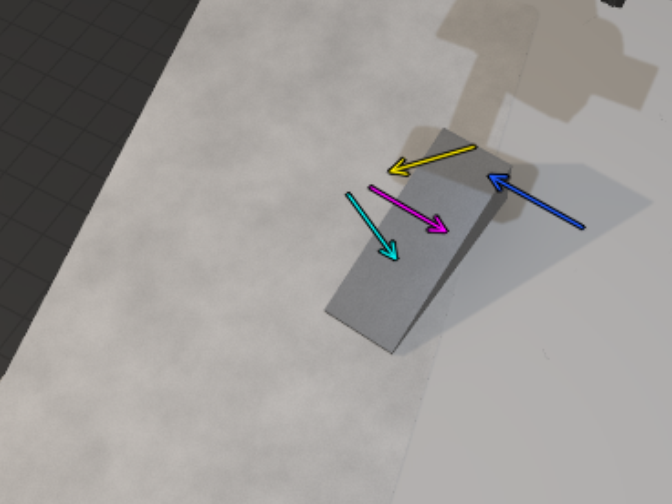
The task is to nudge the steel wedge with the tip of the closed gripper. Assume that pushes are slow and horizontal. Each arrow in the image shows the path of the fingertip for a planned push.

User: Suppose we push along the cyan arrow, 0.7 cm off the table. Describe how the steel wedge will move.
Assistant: It slides, and turns counterclockwise by about 25° (seen from above).

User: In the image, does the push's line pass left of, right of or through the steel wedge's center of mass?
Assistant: Left of it
